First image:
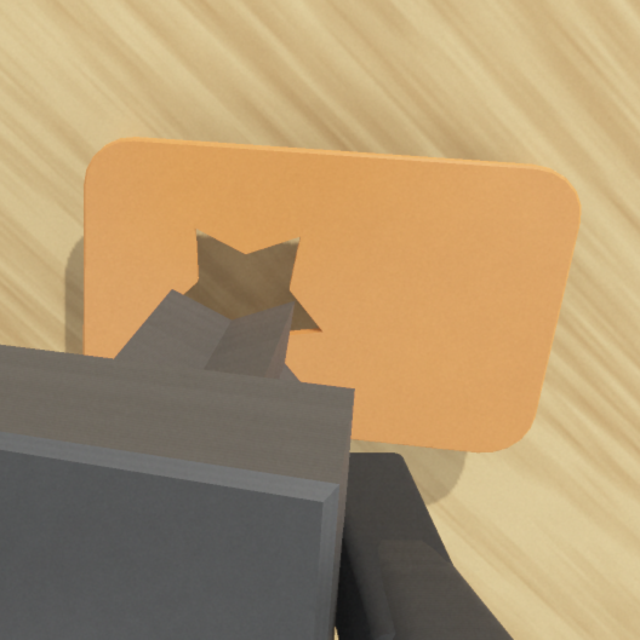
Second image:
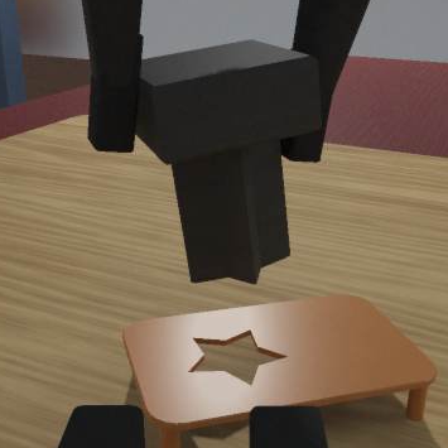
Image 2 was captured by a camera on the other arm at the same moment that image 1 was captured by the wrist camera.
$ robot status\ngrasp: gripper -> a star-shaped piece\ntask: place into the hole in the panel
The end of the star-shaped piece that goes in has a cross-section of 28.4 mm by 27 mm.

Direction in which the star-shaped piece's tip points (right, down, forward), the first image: [0.27, -0.32, 0.91]
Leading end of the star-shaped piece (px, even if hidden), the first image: (231, 369)
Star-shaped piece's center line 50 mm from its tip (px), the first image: (112, 610)
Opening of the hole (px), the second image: (234, 355)

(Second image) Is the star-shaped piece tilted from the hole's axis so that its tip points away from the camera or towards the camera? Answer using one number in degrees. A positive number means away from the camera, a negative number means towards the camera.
2

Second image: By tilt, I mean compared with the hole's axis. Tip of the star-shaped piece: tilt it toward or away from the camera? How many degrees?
Toward, 2°
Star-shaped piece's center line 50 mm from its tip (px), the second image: (211, 79)
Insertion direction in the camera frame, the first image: [0.13, -0.34, 0.93]
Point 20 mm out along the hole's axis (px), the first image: (235, 347)

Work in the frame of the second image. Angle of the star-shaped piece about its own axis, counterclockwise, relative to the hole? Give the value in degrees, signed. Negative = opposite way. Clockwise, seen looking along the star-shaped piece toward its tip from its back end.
3

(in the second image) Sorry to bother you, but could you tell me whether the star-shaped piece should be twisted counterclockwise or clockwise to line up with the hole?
Clockwise

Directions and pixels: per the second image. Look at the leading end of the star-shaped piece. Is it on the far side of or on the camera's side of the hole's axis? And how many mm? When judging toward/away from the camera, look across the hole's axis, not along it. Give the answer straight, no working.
0 mm
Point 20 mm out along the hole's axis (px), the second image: (235, 293)
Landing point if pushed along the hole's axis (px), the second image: (233, 354)

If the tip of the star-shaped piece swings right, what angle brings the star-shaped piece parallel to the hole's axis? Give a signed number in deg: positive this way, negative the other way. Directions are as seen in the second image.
-8

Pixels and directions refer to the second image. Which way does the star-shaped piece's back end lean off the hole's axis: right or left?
Left
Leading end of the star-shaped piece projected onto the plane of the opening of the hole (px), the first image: (242, 297)
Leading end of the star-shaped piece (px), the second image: (236, 264)
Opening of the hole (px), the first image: (242, 299)

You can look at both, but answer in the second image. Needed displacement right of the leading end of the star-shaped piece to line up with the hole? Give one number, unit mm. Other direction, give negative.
0
